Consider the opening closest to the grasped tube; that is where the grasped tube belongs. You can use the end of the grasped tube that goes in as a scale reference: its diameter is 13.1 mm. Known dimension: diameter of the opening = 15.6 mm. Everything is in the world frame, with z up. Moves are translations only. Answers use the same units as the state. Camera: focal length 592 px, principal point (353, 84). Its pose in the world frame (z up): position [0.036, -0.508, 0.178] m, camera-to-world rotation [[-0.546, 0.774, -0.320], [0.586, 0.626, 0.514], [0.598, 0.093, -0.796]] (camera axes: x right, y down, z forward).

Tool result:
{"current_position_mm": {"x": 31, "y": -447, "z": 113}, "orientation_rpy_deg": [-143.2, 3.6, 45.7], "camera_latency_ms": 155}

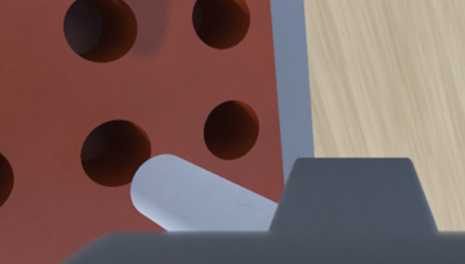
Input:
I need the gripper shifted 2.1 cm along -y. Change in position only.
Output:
{"x": 0, "y": -21, "z": 0}
